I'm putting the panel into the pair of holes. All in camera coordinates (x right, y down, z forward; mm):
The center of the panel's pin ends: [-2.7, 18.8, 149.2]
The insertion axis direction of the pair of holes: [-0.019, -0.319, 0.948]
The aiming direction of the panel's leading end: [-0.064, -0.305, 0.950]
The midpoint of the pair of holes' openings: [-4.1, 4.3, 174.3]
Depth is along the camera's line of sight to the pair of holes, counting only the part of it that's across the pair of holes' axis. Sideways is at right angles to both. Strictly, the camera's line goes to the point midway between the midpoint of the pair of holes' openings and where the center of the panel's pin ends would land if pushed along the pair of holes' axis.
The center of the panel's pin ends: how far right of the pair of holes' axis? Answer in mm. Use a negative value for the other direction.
0.8

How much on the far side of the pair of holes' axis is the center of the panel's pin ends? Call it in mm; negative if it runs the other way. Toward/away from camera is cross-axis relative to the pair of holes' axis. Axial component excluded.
5.8

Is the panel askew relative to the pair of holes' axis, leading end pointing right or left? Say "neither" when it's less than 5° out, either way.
neither

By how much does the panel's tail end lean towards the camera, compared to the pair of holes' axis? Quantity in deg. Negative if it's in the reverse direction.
1
